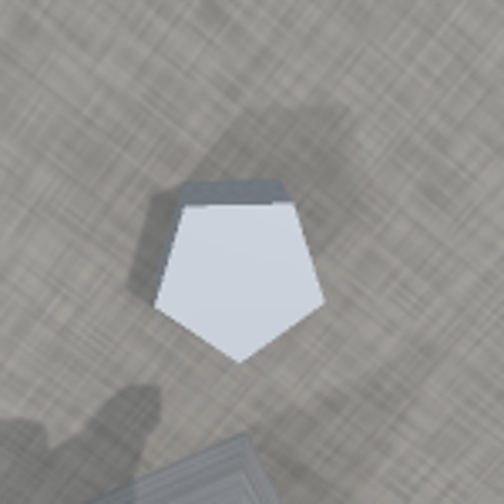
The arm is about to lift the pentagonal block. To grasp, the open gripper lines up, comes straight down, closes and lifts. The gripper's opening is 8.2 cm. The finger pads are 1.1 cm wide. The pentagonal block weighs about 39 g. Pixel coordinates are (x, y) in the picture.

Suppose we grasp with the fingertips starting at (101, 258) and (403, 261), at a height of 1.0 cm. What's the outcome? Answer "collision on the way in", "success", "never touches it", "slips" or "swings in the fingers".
success
